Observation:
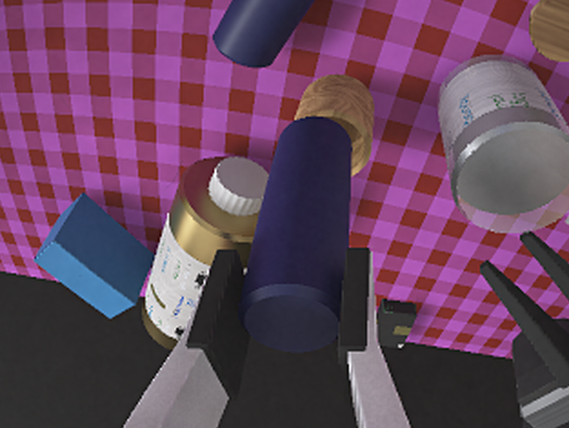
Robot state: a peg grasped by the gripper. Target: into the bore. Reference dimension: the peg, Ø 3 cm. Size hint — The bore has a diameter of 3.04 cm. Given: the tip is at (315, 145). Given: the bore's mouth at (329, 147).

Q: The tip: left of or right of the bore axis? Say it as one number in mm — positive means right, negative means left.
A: -5.9
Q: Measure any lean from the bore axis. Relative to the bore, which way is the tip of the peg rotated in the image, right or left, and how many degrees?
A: Left, 2.2 degrees
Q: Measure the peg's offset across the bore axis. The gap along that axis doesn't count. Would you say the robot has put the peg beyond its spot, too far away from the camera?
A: No
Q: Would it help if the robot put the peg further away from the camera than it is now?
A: Yes
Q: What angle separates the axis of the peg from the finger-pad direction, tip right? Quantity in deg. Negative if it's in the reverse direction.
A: -2.4
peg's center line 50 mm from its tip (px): (303, 227)
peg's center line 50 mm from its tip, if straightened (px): (297, 228)
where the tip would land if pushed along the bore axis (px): (318, 132)
